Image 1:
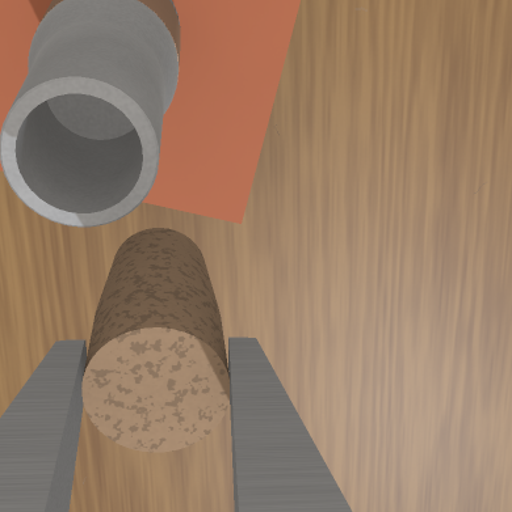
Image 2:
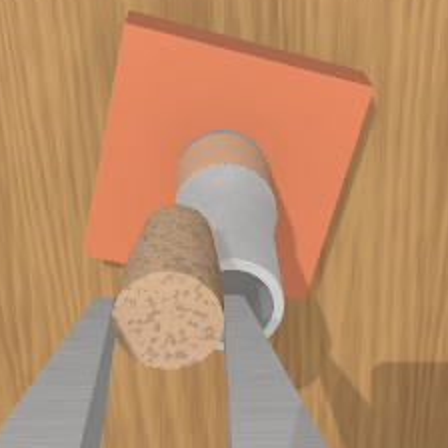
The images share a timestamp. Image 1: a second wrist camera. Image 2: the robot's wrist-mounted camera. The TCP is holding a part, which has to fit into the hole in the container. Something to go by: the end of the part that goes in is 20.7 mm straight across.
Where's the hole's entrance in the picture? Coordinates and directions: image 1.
[79, 155]

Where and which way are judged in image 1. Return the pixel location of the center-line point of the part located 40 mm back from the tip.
[156, 386]

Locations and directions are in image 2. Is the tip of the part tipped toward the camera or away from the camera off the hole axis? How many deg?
away, 1°

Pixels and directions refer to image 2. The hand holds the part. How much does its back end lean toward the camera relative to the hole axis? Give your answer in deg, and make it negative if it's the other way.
1

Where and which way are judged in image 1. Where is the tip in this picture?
[159, 269]

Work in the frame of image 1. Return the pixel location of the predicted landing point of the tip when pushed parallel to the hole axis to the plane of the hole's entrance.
[159, 265]

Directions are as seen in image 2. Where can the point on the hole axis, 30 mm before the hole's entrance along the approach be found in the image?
[235, 374]

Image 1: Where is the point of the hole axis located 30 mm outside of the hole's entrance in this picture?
[61, 220]

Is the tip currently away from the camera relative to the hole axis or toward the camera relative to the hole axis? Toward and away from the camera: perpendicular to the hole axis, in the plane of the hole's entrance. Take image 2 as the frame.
toward

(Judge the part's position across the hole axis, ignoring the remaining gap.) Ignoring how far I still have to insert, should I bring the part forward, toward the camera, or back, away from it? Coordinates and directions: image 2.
I should bring it back.

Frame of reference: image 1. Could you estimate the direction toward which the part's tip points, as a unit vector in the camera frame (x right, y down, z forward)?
[-0.11, -0.48, 0.87]

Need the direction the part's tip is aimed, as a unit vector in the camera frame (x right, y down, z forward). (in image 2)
[-0.07, -0.46, 0.89]

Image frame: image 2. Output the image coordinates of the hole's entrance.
[231, 307]

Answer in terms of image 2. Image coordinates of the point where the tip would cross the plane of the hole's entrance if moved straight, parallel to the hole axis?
[177, 232]

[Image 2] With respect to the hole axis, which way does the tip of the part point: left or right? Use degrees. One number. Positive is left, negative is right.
-1

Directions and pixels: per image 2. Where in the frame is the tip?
[177, 236]

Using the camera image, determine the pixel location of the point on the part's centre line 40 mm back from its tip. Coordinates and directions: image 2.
[168, 318]

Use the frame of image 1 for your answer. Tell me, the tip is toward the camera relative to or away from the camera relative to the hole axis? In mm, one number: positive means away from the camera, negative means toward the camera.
18
